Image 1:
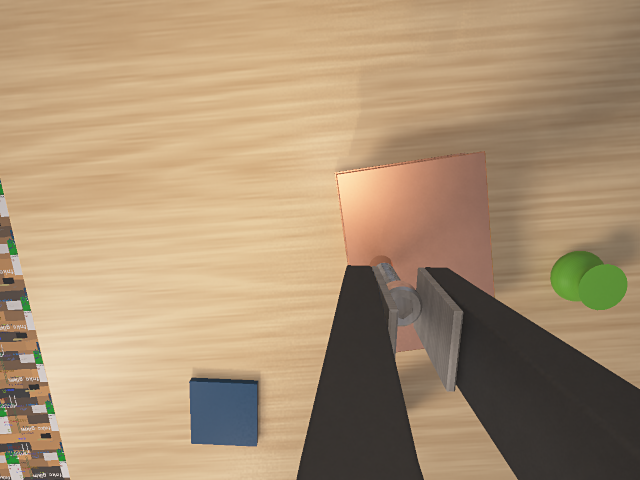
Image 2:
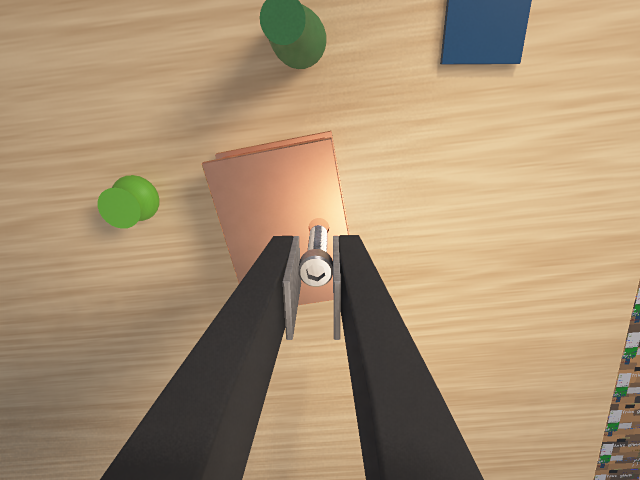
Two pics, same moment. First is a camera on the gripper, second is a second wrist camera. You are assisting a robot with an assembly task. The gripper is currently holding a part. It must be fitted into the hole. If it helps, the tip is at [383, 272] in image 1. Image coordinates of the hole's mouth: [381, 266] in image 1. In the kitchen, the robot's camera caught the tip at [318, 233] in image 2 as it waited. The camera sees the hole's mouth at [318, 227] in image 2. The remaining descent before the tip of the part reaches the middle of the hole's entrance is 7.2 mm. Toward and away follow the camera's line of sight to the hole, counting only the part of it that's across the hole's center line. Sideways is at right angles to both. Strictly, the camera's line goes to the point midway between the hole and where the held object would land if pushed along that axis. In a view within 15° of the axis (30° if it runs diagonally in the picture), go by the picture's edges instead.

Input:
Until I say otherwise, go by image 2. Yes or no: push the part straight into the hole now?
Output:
Yes. It's lined up and straight, so push it straight in.
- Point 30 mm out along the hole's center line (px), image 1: [393, 290]
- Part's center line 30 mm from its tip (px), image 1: [397, 299]
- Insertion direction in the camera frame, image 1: [0.02, -0.20, 0.98]
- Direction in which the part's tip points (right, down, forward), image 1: [0.02, -0.20, 0.98]
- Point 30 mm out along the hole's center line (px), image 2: [316, 255]
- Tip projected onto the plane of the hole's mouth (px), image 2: [319, 227]
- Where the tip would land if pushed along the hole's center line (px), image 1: [380, 267]
